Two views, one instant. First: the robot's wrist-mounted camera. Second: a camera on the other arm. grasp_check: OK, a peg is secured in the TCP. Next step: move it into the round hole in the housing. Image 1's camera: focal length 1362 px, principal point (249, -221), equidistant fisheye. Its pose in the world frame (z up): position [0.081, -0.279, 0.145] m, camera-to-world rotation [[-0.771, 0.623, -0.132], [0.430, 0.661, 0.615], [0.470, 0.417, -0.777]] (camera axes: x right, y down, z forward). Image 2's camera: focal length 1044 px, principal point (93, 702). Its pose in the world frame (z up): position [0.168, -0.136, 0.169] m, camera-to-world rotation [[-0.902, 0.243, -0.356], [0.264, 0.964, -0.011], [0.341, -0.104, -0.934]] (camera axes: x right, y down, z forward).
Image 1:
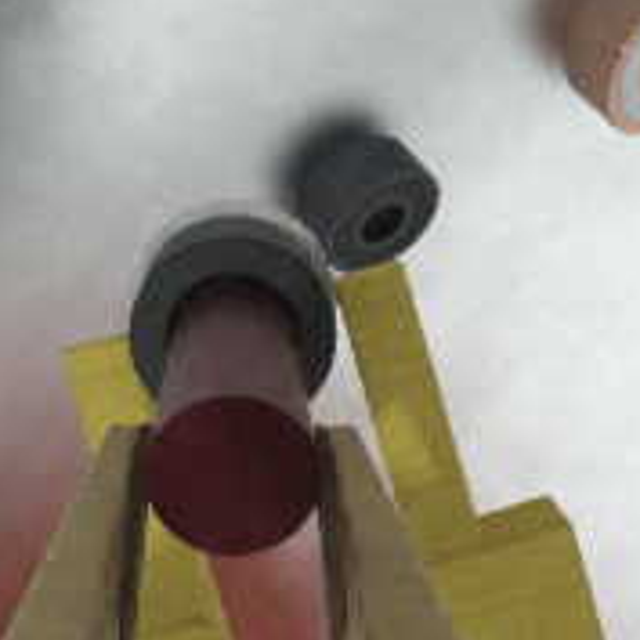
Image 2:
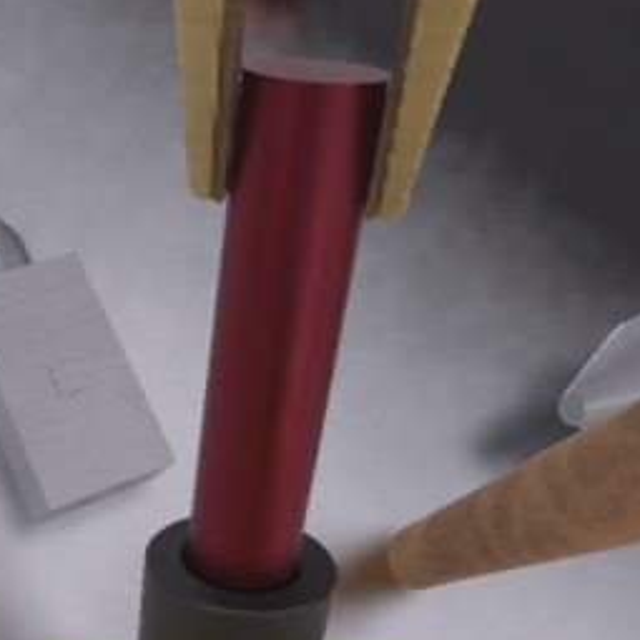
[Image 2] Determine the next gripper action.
It's lined up and straight, so guide it straight in.

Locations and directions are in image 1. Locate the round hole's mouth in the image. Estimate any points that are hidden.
(233, 337)

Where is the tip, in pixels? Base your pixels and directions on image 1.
(233, 338)

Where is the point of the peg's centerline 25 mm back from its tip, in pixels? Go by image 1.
(232, 392)

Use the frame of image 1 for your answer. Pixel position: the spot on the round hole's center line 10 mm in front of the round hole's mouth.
(232, 357)

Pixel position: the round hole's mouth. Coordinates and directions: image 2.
(241, 558)

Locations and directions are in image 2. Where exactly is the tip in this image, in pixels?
(241, 557)

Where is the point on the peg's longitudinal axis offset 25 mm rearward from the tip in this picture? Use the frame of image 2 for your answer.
(272, 355)

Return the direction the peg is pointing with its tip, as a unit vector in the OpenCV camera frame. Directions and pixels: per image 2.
[-0.04, 0.77, 0.63]

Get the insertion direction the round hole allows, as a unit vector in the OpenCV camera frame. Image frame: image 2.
[-0.04, 0.77, 0.63]

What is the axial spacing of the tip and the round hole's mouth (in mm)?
0

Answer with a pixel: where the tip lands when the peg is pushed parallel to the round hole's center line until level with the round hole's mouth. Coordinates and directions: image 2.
(241, 558)

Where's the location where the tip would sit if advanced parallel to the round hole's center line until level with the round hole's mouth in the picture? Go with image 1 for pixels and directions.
(233, 337)
